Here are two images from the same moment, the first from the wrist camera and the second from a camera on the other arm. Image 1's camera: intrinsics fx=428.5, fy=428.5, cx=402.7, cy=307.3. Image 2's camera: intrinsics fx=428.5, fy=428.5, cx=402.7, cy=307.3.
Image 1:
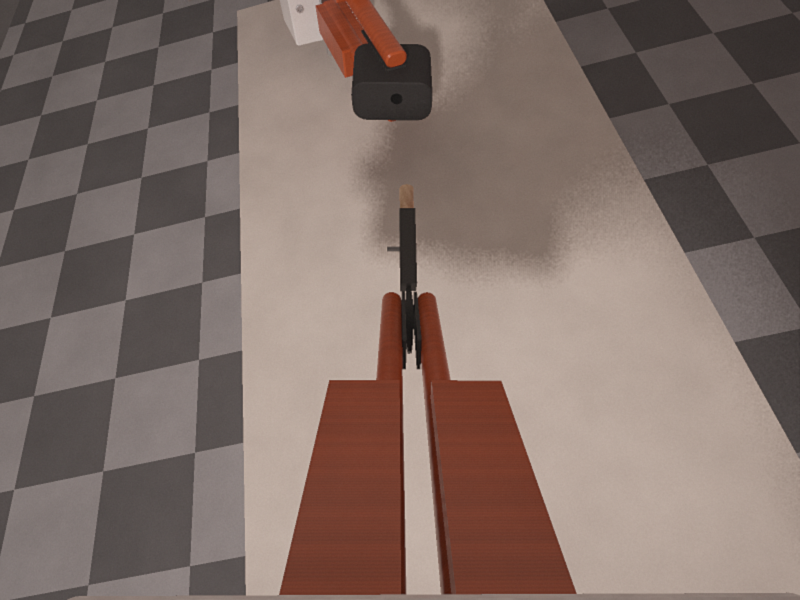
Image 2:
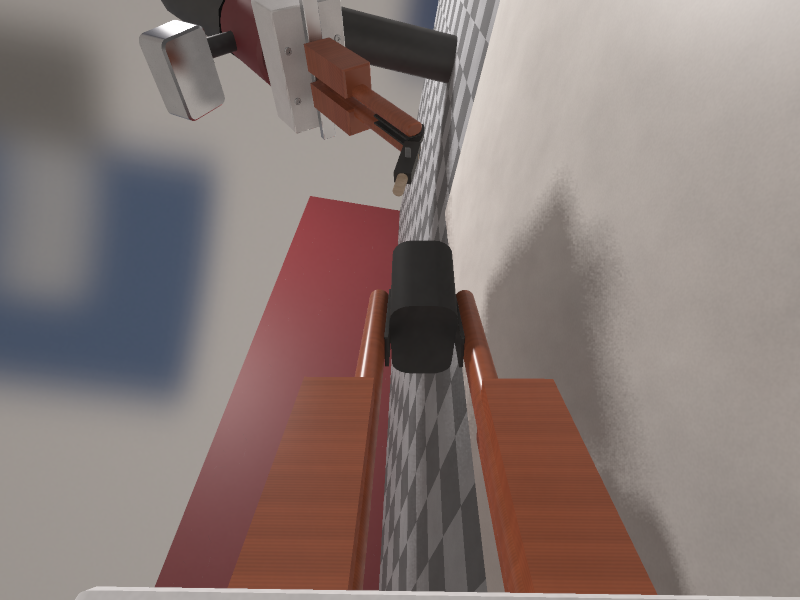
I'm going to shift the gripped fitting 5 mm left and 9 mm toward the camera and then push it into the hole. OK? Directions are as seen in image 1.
No. That move goes the wrong way. Tilt the gripped fitting's back end 10 degrees toward the camera, pivoting on its tip. Move the gripped fitting 5 mm left and 9 mm away from the camera. Then push it straight in.
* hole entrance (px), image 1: (396, 99)
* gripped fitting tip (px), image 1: (406, 187)
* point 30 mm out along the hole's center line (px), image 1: (396, 141)
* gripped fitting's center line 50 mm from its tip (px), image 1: (408, 300)
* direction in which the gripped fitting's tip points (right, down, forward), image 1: [-0.02, -0.96, 0.29]
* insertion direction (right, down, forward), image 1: [0.00, -0.89, 0.45]
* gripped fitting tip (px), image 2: (398, 191)
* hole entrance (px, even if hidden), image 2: (415, 282)
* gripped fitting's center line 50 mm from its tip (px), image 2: (414, 141)
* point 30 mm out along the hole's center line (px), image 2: (415, 232)
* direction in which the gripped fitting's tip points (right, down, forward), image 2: [-0.18, 0.75, -0.63]
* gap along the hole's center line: 67 mm
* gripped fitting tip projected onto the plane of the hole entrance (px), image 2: (394, 289)
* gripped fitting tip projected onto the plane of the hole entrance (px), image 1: (405, 83)
